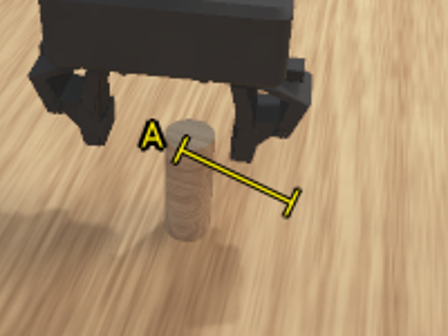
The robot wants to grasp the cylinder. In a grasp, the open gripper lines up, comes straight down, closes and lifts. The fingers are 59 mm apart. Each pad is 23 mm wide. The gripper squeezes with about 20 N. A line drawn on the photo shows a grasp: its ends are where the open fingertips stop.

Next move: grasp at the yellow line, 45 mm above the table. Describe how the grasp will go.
A finger hits the cylinder on the way in.
